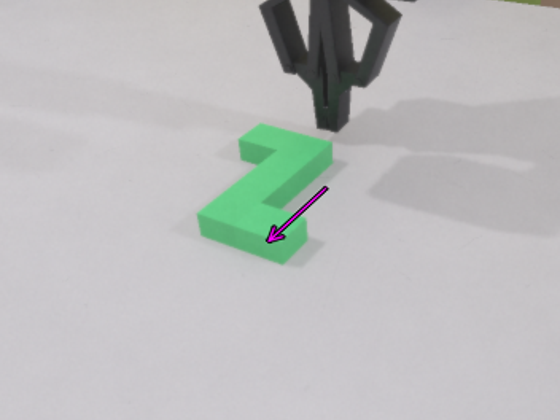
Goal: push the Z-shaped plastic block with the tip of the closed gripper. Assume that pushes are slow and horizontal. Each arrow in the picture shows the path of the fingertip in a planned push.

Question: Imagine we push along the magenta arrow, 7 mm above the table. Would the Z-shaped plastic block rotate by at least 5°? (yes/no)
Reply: yes
